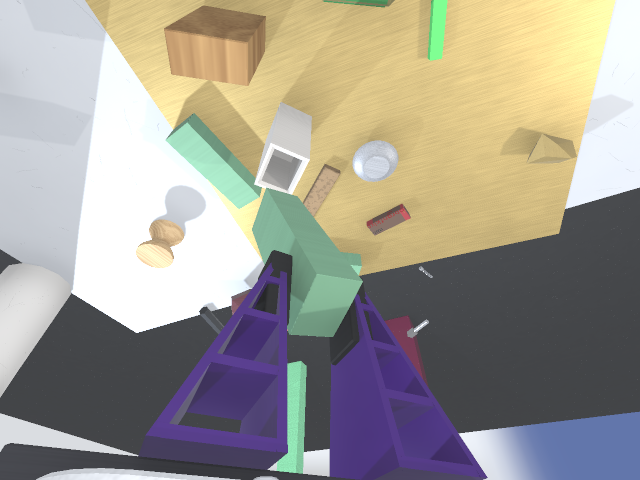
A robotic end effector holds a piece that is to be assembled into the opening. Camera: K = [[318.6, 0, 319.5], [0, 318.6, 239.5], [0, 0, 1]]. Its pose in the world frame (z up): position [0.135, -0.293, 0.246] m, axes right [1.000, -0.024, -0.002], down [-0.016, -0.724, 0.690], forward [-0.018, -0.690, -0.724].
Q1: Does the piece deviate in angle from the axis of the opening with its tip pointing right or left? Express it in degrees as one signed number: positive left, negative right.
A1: 16
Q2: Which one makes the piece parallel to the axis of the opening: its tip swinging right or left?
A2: right
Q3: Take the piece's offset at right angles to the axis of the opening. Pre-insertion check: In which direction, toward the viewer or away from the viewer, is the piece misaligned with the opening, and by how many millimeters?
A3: Toward the viewer, 2.2 mm
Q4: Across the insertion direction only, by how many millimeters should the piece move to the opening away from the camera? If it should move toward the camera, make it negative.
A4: +2.2 mm
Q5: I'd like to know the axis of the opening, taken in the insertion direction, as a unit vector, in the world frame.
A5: [0.00, 0.00, -1.00]
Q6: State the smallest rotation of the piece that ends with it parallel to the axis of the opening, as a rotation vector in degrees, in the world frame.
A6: [13, -20, 0]
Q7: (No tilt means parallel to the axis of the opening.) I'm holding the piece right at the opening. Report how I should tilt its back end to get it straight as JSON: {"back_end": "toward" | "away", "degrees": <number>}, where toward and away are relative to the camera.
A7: {"back_end": "away", "degrees": 18}
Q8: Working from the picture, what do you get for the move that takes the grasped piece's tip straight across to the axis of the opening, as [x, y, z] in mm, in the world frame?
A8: [-0.6, -2.1, 0.0]
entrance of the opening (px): (281, 172)
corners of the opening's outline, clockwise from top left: (274, 150), (302, 162), (287, 192), (260, 182)
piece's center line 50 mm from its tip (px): (300, 261)
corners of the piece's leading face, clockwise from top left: (266, 187), (297, 196), (282, 235), (251, 229)
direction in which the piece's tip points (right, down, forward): [-0.33, -0.47, 0.82]
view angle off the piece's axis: 27 deg
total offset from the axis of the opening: 2.2 mm
